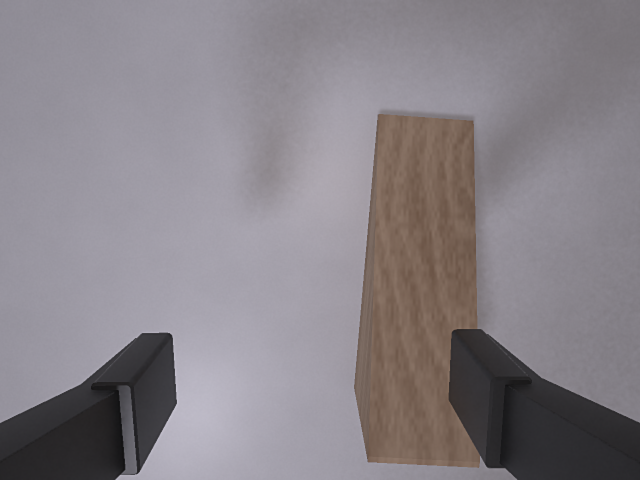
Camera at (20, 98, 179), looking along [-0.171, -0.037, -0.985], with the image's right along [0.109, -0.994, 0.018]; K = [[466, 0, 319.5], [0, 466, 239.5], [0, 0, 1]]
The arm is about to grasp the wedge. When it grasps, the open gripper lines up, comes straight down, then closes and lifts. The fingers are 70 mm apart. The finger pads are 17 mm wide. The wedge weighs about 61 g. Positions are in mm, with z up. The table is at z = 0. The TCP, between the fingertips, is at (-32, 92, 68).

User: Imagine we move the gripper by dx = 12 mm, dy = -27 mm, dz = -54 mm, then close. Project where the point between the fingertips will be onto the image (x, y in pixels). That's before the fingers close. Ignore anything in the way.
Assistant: (387, 278)

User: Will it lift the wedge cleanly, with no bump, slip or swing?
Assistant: Yes
